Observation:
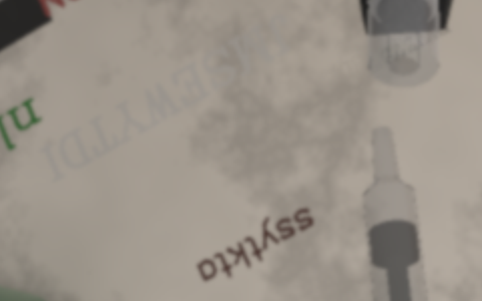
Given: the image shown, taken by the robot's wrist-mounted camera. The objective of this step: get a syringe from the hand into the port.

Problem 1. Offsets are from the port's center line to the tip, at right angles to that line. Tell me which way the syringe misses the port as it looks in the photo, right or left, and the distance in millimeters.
Left, 4.2 millimeters
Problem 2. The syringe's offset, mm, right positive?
-4.2 mm
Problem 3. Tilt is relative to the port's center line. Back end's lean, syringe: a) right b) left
a
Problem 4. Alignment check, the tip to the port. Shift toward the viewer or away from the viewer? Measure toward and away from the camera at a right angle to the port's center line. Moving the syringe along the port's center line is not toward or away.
Toward
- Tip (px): (381, 132)
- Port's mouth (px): (403, 66)
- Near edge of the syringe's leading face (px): (381, 126)
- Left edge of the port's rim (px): (388, 65)
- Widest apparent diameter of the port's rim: 30 px
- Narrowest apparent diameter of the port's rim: 19 px
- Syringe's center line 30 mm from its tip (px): (397, 270)
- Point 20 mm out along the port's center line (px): (402, 160)
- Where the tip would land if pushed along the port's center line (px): (382, 97)
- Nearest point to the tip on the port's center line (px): (403, 103)
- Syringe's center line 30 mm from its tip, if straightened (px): (379, 271)
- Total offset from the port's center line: 11.0 mm
